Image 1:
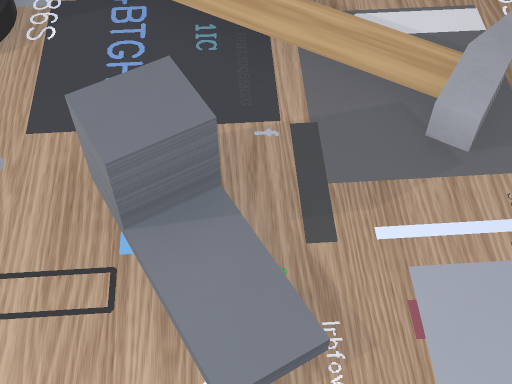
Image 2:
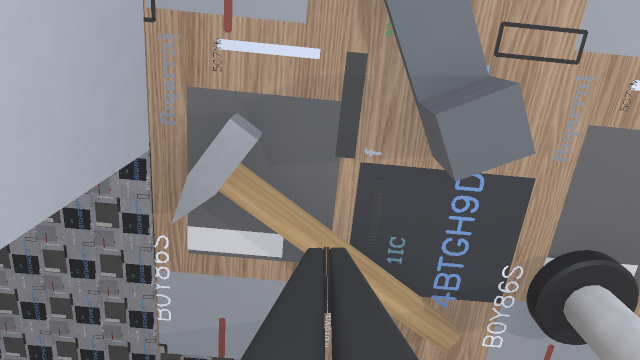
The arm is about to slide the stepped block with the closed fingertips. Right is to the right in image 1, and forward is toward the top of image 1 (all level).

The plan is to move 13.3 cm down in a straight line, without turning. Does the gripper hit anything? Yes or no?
No
